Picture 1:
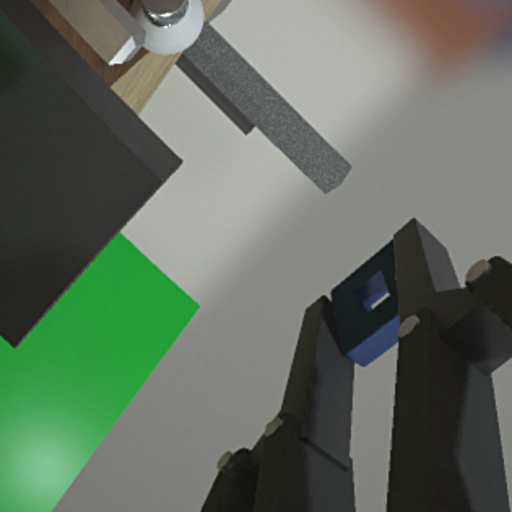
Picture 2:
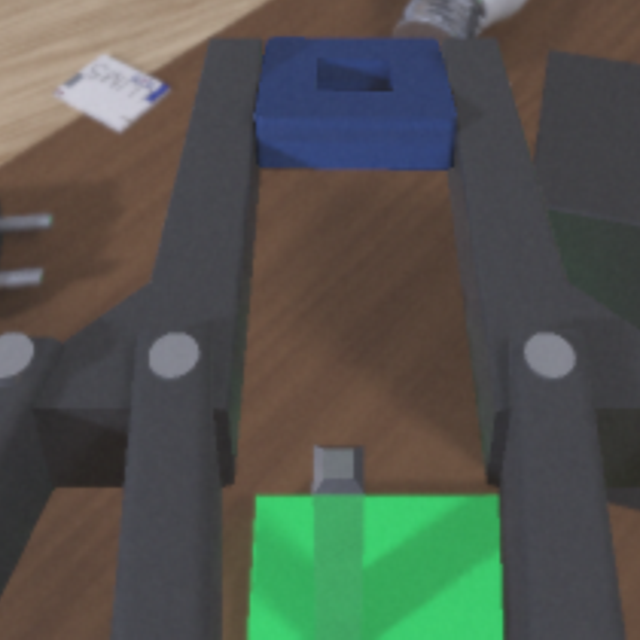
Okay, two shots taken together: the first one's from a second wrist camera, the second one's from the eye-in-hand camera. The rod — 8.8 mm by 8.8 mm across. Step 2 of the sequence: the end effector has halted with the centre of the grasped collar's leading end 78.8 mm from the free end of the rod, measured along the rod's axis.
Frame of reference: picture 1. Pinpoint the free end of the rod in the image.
x=132, y=53

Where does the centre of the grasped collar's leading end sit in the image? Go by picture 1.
x=370, y=293

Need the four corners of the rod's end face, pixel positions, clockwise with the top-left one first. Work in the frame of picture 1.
x=135, y=46, x=144, y=43, x=130, y=59, x=121, y=63

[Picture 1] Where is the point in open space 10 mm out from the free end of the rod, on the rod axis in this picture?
x=163, y=84

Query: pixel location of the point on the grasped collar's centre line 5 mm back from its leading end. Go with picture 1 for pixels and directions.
x=383, y=303

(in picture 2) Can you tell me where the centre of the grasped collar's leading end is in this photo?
x=353, y=123

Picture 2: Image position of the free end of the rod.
x=338, y=463

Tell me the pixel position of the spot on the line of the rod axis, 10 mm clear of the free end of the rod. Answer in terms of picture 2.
x=338, y=429

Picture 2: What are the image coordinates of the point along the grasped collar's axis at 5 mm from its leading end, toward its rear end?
x=353, y=88

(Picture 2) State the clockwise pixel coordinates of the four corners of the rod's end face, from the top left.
x=323, y=449, x=353, y=449, x=354, y=478, x=323, y=478

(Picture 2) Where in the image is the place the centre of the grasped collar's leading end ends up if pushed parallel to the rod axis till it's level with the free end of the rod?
x=349, y=467

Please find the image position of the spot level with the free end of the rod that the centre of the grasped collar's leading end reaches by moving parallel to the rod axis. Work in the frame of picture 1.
x=127, y=59

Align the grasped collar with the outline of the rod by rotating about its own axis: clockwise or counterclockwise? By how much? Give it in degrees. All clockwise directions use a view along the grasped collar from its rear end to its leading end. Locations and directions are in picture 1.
0°

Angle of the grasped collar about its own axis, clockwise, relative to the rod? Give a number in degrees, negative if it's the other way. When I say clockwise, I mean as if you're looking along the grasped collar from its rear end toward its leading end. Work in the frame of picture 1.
0

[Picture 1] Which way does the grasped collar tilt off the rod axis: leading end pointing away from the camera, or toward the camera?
toward

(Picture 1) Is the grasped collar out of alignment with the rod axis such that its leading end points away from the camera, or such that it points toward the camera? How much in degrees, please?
toward, 15°

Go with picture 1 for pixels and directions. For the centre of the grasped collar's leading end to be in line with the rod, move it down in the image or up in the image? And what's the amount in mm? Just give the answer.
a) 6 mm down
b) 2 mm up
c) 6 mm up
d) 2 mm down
b

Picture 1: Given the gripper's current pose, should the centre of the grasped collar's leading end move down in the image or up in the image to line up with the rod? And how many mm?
up, 2 mm

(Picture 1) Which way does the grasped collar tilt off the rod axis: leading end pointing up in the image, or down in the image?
down

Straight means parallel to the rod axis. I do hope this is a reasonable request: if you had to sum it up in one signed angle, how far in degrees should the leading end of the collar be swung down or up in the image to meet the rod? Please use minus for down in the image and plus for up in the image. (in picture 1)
+5°

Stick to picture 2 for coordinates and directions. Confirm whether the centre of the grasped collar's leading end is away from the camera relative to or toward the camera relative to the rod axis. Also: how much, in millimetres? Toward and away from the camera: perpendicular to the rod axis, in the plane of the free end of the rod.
toward, 1 mm
